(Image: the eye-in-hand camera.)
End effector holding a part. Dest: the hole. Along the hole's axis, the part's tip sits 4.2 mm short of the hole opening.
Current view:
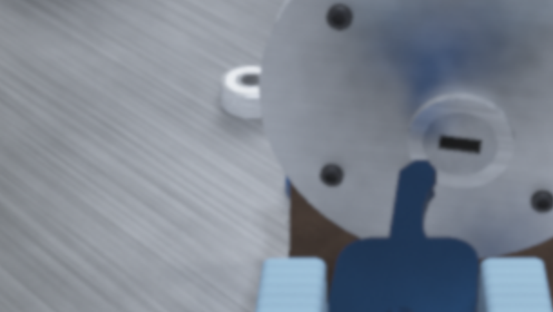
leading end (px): (421, 165)
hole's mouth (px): (460, 144)
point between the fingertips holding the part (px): (402, 310)
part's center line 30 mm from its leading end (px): (405, 288)
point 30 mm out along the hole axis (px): (448, 255)
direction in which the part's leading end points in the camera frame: [0.10, -0.60, 0.80]
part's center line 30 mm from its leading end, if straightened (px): (403, 280)
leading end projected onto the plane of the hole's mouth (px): (423, 152)
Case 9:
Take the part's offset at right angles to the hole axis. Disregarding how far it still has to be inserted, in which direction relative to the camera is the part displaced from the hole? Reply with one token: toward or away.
away
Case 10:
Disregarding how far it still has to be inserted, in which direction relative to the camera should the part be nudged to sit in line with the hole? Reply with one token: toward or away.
toward
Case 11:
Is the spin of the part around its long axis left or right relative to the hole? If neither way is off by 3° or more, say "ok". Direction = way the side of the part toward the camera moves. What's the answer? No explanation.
left
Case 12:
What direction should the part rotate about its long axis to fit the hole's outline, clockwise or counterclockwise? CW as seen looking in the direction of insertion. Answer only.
clockwise
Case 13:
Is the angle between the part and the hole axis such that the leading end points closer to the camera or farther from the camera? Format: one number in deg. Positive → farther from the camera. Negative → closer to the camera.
-3
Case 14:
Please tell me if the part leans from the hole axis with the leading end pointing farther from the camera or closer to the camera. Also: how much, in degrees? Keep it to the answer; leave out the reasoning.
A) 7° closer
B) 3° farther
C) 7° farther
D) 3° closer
D
